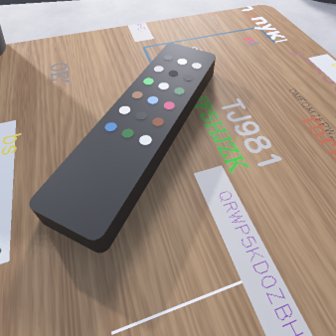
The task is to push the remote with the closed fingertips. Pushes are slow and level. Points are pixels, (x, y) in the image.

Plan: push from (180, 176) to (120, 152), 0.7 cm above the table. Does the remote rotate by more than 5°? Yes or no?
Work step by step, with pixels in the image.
In the image, it goes mostly left.
The center of mass is at (145, 121).
The push's line passes below the center of mass.
Pushing left, below the center of mass, turns it clockwise.
Answer: Yes
